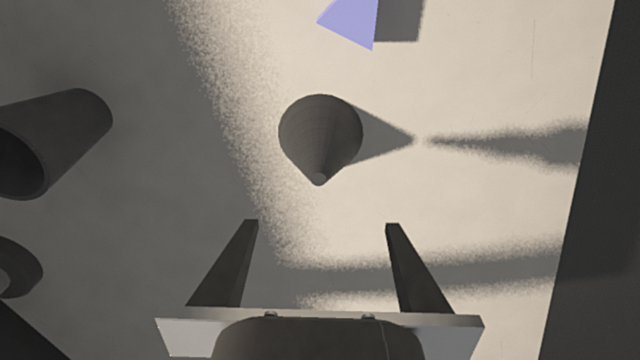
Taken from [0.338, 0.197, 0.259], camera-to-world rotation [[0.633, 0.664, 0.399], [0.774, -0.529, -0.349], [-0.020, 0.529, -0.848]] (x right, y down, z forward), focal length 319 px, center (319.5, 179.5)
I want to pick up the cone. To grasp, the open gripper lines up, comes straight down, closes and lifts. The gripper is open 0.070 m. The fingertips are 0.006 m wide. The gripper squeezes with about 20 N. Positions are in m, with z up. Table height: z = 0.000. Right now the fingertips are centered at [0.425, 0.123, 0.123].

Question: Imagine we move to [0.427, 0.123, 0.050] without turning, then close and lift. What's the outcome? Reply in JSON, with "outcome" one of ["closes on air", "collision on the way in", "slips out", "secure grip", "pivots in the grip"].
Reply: {"outcome": "secure grip"}
